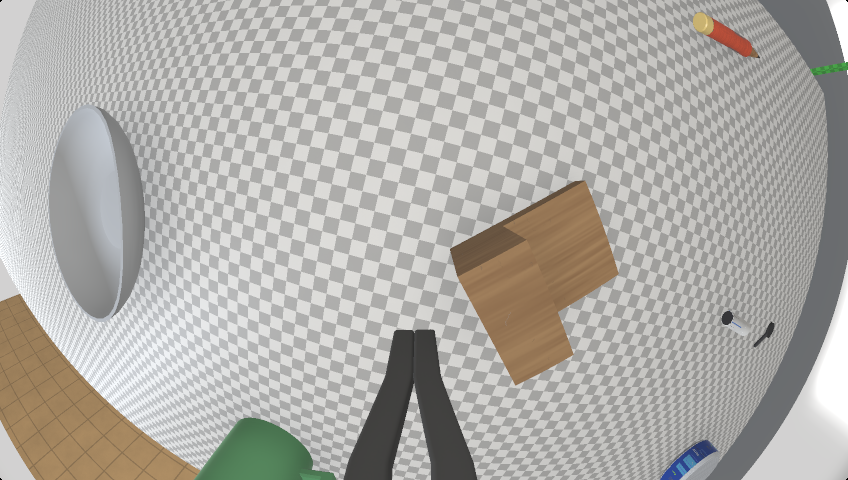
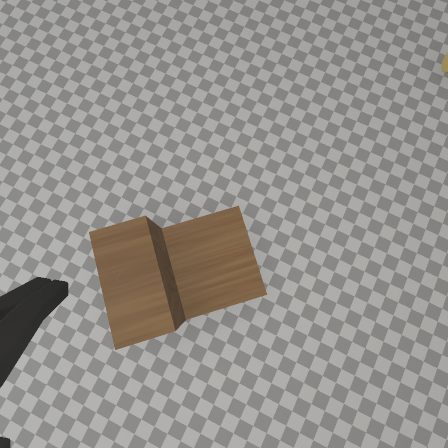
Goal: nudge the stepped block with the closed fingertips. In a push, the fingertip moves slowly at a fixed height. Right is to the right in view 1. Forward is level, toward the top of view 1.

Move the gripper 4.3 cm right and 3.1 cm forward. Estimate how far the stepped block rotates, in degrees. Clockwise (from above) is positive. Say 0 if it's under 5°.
23

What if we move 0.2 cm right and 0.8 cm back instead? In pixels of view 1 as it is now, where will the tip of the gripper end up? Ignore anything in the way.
(420, 351)

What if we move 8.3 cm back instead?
(416, 453)

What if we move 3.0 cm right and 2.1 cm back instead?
(477, 373)
